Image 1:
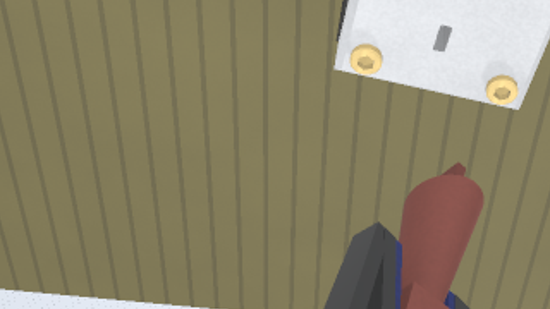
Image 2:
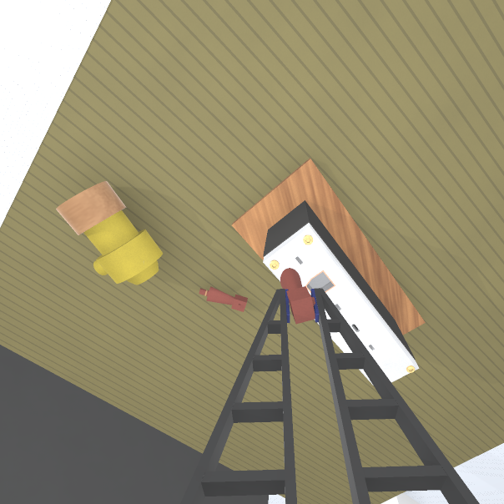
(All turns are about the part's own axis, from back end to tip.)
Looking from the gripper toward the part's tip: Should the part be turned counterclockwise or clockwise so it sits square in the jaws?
Clockwise

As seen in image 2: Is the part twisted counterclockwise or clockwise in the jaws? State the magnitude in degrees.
Counterclockwise, 12°

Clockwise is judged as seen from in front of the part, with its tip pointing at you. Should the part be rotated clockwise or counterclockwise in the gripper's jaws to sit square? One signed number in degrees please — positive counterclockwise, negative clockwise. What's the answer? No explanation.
12
